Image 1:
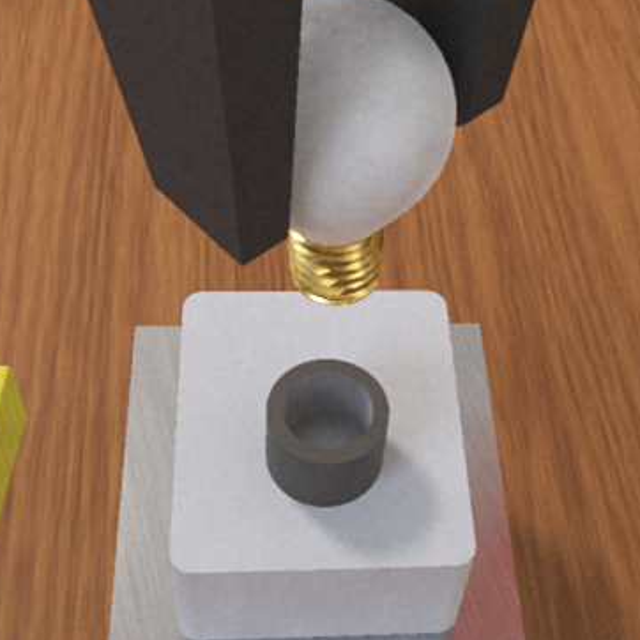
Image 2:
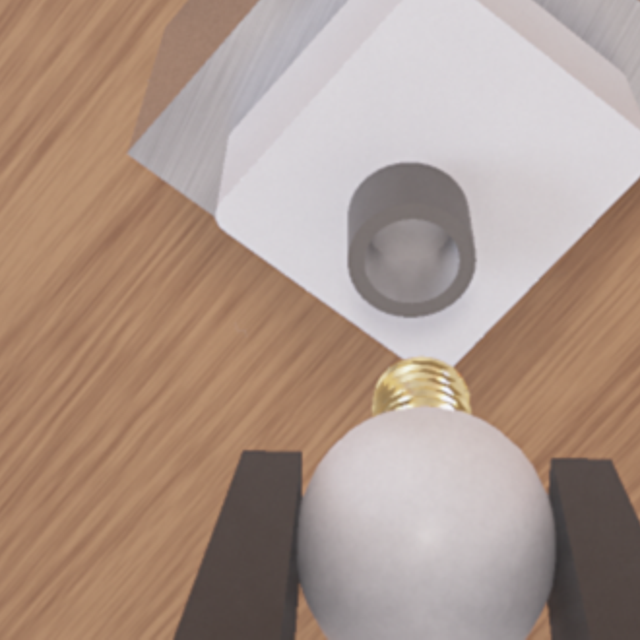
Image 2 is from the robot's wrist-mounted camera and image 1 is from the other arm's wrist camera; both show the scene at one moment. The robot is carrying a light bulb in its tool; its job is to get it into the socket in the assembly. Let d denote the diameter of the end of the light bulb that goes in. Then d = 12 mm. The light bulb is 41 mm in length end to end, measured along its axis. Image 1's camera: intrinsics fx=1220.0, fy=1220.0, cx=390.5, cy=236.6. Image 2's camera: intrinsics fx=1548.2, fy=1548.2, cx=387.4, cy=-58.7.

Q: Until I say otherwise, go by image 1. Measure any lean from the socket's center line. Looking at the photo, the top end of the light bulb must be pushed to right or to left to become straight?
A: right
